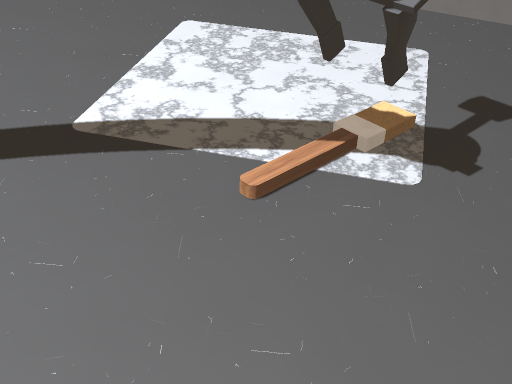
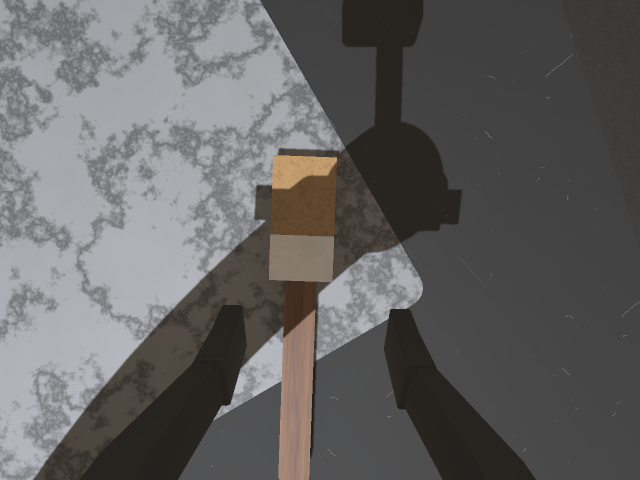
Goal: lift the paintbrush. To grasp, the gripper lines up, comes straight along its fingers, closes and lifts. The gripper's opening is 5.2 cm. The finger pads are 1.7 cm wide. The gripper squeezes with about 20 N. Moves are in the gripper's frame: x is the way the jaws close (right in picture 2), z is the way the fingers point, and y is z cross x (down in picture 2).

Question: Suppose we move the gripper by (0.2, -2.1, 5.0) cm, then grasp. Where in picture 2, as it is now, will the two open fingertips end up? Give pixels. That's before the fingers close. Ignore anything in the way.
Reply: (268, 220) and (376, 223)

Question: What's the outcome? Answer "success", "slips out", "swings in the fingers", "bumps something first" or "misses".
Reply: misses

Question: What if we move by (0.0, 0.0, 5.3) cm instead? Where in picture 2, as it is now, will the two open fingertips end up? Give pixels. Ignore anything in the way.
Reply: (267, 256) and (367, 258)

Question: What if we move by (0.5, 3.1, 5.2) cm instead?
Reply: (278, 304) and (371, 306)
